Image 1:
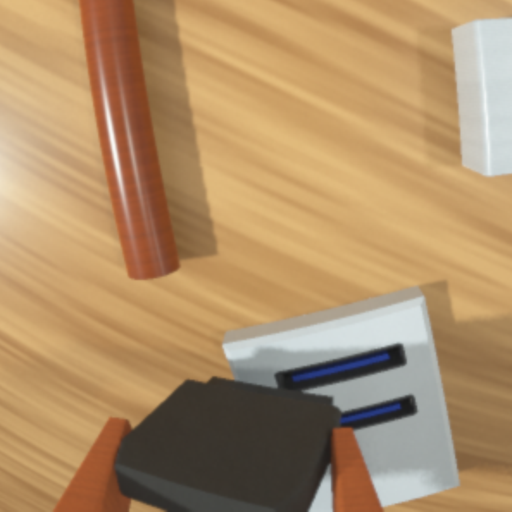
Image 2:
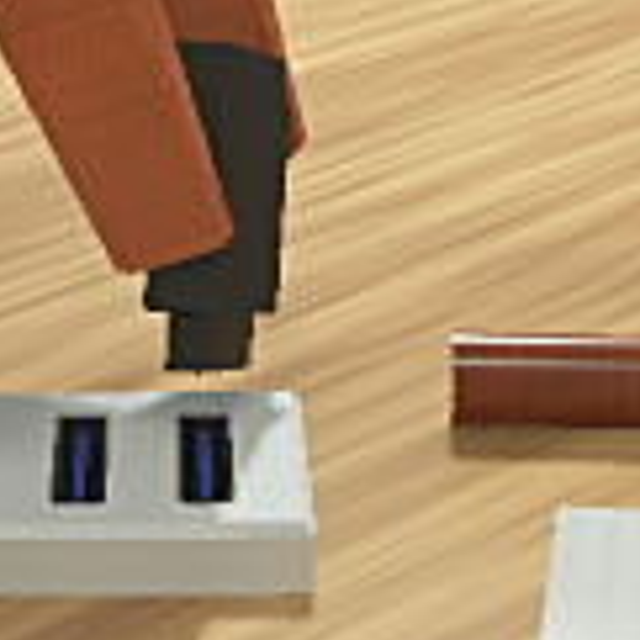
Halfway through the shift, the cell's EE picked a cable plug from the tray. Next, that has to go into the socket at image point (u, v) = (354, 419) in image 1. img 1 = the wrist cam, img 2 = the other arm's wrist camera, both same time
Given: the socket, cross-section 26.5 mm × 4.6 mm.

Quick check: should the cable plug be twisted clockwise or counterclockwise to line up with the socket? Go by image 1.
counterclockwise
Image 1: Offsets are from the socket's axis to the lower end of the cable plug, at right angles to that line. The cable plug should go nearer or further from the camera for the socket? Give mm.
Further, 12 mm.
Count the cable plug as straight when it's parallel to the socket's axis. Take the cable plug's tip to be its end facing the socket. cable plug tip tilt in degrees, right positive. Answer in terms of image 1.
17
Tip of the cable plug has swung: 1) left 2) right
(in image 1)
2
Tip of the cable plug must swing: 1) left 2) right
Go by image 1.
1
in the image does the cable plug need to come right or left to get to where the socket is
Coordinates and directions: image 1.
right
